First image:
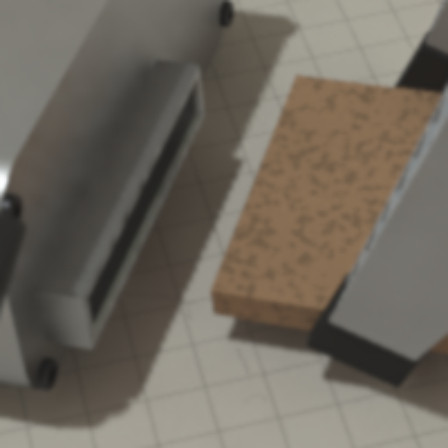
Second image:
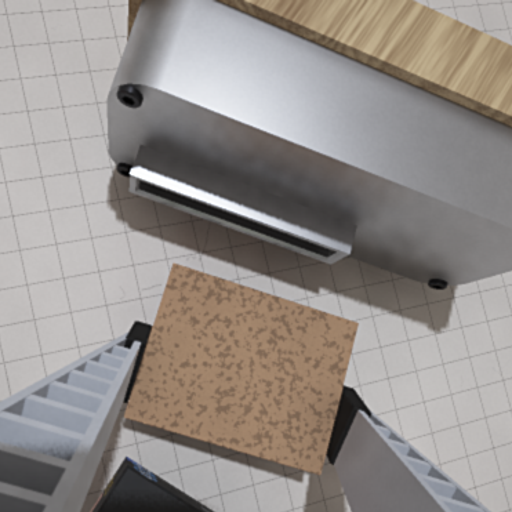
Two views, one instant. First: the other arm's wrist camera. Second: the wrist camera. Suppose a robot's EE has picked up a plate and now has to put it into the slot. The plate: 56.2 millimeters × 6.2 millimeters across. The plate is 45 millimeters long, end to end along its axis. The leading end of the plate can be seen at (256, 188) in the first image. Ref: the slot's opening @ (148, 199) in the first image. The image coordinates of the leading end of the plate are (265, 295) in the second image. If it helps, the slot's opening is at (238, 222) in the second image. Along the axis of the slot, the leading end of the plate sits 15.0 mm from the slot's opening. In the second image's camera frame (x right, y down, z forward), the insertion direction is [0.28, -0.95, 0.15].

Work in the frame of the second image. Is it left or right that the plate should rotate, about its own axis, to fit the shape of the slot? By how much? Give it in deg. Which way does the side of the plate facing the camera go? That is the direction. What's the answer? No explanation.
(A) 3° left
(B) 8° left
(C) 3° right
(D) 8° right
C
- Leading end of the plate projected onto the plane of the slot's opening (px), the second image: (278, 247)
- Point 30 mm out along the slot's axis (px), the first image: (313, 224)
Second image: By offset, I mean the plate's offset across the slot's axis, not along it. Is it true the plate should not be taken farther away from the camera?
Yes
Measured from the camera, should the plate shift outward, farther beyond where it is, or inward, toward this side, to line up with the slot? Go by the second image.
Inward
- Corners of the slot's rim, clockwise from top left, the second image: (138, 180), (338, 253), (327, 259), (137, 191)
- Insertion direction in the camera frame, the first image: [-0.95, -0.15, 0.26]
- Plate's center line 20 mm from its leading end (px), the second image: (246, 360)
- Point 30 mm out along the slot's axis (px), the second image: (207, 325)
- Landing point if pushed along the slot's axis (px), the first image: (179, 177)
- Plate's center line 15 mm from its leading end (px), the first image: (336, 200)
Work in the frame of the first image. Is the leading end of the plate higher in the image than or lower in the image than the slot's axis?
Higher
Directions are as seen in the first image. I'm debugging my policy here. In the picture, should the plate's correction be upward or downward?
Downward
